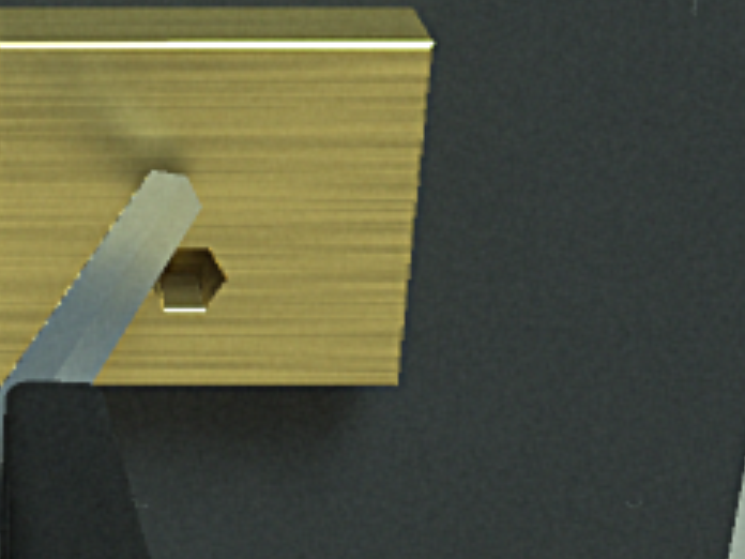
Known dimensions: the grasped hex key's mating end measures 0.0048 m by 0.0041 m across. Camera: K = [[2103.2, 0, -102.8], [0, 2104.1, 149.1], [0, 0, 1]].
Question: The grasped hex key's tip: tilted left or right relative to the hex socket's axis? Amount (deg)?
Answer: right, 22 deg
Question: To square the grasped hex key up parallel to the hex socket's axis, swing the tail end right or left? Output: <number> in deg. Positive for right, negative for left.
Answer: 22
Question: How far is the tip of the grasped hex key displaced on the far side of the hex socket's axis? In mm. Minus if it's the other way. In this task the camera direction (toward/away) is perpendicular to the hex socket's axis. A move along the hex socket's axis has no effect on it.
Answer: -7.5
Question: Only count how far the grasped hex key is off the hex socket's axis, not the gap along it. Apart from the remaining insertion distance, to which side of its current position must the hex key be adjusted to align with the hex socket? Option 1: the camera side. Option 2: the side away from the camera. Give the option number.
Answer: 2
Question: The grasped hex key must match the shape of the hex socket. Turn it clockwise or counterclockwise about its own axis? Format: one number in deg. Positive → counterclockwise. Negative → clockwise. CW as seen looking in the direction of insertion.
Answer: 1
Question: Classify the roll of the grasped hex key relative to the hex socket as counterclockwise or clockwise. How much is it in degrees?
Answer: clockwise, 1 deg
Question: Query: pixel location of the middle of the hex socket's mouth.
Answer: (186, 280)
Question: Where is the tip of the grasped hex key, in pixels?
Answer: (168, 198)
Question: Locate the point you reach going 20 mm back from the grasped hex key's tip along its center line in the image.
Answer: (75, 340)
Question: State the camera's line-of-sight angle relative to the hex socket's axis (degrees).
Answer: 29 deg
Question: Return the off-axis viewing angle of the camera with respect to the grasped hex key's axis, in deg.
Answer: 30 deg
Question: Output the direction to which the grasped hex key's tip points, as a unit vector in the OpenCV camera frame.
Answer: [0.39, -0.40, 0.83]
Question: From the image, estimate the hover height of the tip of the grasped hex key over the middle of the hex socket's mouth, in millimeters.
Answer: 2.1 mm
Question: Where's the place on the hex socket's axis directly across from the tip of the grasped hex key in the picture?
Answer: (190, 293)
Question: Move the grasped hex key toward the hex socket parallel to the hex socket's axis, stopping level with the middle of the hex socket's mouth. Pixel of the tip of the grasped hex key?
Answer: (165, 185)
